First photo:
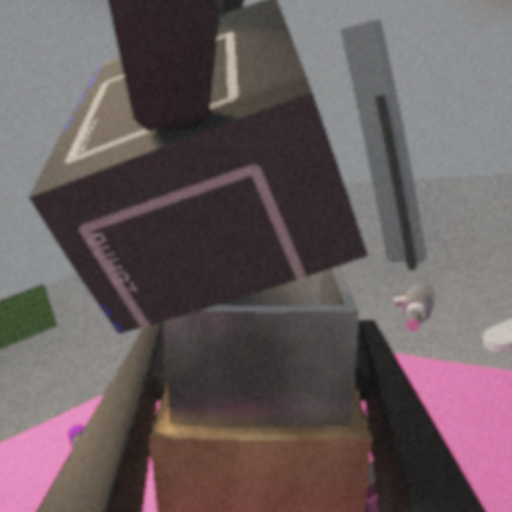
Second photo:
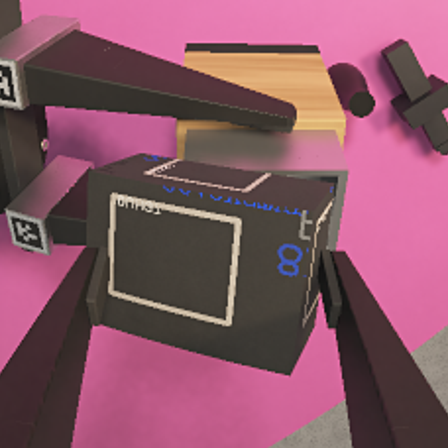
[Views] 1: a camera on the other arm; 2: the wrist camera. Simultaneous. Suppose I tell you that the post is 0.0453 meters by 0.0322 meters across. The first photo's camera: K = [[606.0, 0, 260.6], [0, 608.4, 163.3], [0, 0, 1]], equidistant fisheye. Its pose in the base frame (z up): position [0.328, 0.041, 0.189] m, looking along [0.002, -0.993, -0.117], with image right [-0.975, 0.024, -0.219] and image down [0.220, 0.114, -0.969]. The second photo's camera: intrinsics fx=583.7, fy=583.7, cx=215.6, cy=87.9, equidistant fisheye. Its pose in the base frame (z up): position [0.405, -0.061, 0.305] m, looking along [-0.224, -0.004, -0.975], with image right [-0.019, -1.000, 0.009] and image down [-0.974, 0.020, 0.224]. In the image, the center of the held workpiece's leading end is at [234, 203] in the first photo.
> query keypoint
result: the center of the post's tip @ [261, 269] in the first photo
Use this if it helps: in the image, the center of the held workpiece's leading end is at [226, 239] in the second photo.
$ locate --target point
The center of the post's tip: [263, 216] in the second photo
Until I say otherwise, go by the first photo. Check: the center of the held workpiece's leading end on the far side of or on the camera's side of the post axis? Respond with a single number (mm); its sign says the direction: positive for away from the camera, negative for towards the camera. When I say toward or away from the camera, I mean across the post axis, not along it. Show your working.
The first photo: leading end at [234, 203], post at [261, 269]
The second photo: leading end at [226, 239], post at [263, 216]
Let g be the gap along the axis, d the offset away from the first photo's camera, and s the offset to the right in the first photo
s ≈ -5.0 mm
In the first photo it looks 11.7 mm out along the axis: 0.95 g + 0.3 d + 0.01 s = 11.7
In the second photo it looks -10.0 mm across the axis (right is positive): 0.99 d - 0.11 s = -10.0
Solving: g = 15.7 mm, d = -10.7 mm
So: -10.7
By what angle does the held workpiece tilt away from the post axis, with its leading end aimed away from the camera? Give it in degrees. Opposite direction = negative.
22
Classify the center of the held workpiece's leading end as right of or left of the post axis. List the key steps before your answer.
Leading end at [234, 203], post at [261, 269]
Gap along the axis ≈ 15.6 mm
Pushed straight on, it lands at [235, 287]
Its miss has a component of 26.1 px left
Scale that way ≈ 5.25 px/mm
Offset = 26.1 / 5.25 = 5.0 mm
So: Left
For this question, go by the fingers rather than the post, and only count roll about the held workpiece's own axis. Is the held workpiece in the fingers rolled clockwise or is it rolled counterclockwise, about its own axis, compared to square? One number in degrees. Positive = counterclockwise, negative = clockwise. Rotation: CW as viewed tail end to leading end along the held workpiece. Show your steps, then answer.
Across its leading end, its midline runs from [137, 236] to [337, 167]
Square in the fingers, that would run from [136, 240] to [336, 163]
So it's rolled about 4° clockwise
So: -4
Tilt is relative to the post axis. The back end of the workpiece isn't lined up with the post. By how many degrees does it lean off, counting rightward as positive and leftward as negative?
-21°
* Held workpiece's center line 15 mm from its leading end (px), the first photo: [201, 131]
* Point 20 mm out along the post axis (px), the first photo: [261, 170]
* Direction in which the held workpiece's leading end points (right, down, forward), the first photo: [0.34, 0.82, 0.46]
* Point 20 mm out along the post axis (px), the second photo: [268, 264]
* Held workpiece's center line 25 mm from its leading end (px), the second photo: [188, 273]
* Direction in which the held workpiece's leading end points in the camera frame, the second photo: [0.35, -0.06, 0.93]
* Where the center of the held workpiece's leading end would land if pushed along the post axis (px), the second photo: [226, 203]
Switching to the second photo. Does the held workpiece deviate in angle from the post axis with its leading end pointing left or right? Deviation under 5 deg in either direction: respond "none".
Right
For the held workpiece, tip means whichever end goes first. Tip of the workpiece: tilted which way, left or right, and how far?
19° to the right
